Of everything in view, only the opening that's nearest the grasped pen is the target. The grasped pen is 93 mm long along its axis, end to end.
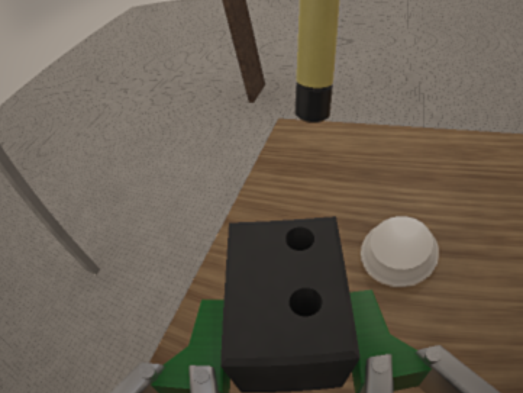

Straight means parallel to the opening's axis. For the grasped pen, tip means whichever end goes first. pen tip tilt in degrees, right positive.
-4

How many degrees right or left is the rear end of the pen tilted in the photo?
4° right.

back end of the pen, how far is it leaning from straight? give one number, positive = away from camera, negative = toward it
+8°

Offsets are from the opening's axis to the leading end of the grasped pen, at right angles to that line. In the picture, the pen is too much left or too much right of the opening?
Too much right

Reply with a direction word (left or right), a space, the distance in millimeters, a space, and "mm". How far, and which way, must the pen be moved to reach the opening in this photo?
left 3.0 mm

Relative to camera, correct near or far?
Near
